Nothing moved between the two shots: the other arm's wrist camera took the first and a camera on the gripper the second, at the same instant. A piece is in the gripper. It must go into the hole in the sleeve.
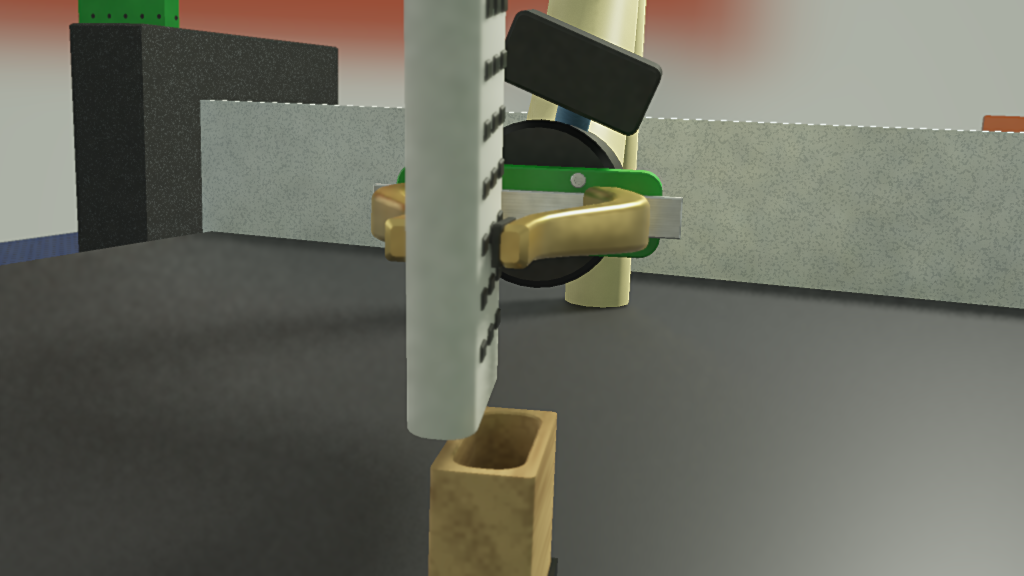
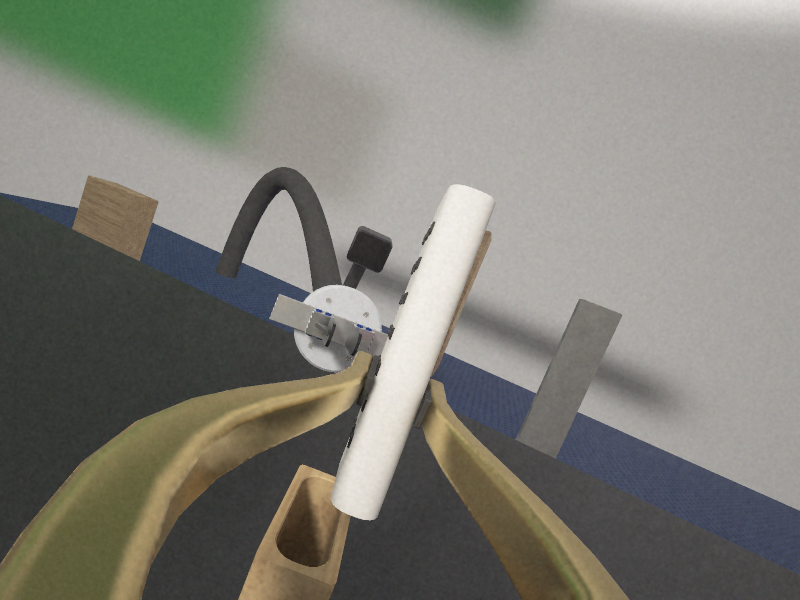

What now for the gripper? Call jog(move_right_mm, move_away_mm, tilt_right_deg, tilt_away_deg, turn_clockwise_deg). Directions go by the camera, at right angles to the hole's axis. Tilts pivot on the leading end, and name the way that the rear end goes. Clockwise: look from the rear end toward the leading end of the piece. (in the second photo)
jog(-9.4, -6.9, 1, -8, 1)
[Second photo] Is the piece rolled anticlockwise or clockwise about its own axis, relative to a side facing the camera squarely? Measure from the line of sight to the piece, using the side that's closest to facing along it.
anticlockwise
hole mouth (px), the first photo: (499, 437)
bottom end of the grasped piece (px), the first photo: (454, 399)
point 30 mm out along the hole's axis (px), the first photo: (503, 315)
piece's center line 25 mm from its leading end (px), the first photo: (455, 298)
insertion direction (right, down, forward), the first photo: [-0.04, 0.98, 0.18]
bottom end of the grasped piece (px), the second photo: (357, 486)
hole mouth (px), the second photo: (315, 514)
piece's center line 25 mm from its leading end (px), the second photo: (383, 416)
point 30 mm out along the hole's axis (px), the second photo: (347, 432)
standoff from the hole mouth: 10.5 mm
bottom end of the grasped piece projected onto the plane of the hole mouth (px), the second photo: (346, 512)
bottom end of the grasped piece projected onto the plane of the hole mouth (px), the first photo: (453, 443)
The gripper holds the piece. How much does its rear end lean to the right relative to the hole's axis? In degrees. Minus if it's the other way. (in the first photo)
-1
